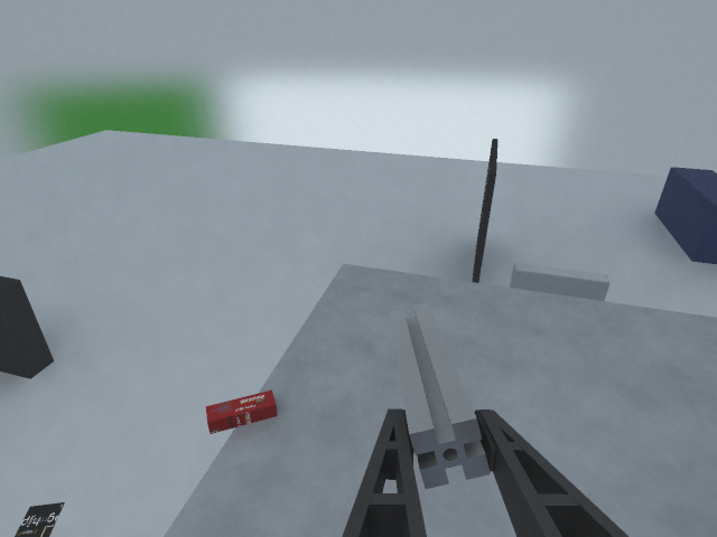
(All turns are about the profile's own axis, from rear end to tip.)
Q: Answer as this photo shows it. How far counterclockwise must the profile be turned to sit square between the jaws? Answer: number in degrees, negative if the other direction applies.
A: -16
